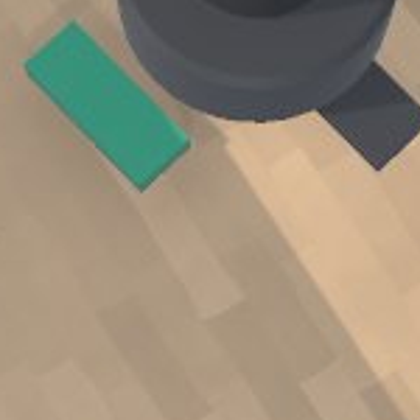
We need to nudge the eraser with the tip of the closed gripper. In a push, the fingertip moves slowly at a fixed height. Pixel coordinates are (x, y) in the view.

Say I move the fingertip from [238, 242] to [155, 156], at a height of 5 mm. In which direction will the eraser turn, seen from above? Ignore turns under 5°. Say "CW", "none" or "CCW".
none
